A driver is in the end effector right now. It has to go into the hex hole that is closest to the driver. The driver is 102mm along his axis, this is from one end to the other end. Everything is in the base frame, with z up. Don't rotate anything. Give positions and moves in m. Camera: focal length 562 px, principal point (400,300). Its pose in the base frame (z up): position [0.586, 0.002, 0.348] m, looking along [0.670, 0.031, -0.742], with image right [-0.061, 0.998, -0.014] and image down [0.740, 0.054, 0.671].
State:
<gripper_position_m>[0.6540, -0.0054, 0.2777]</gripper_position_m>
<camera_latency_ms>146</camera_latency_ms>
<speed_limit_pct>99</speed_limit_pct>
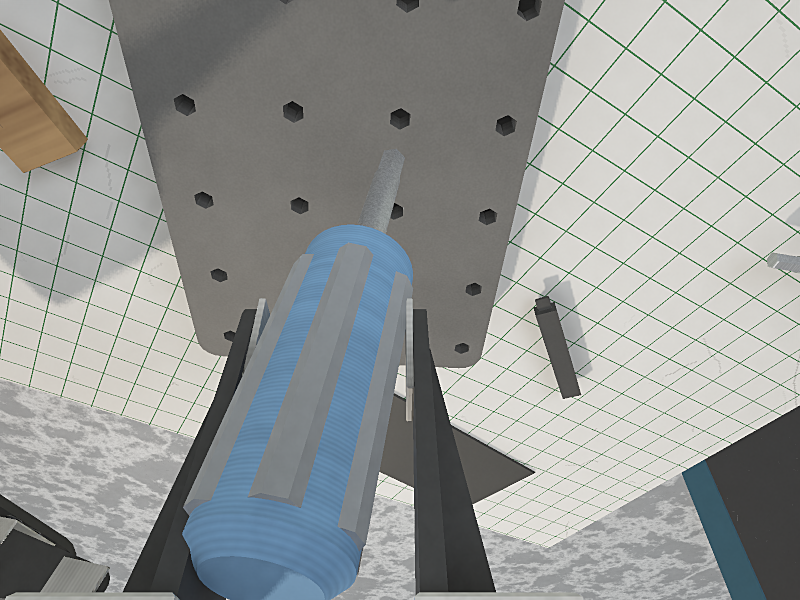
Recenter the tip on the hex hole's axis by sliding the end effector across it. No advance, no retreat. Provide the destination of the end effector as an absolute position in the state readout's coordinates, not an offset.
[0.6551, -0.0039, 0.2777]

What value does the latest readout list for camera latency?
146 ms
